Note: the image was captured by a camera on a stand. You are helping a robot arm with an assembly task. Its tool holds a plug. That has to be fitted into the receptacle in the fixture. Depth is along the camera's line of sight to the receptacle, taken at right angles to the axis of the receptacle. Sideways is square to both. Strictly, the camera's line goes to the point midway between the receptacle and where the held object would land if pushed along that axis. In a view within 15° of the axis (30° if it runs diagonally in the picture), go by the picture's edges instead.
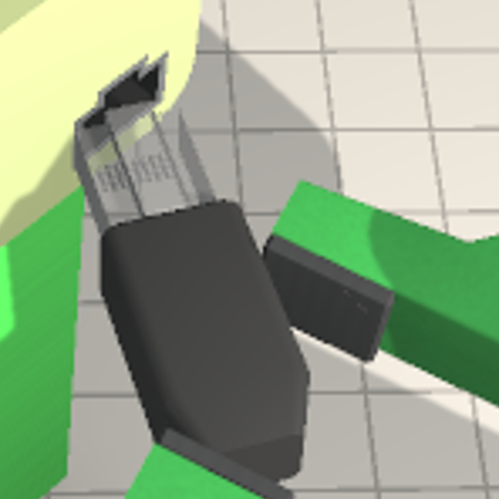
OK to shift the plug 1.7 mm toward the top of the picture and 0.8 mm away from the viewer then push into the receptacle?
Not yet. Tilt the plug's tail end 22° toward the top of the picture and 19° away from the viewer, pivoting on its tip. Then make that move, and guide it straight in.
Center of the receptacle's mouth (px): (119, 110)
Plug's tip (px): (126, 137)
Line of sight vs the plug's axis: 52°
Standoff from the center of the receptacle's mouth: 3.0 mm
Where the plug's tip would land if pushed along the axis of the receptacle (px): (107, 121)
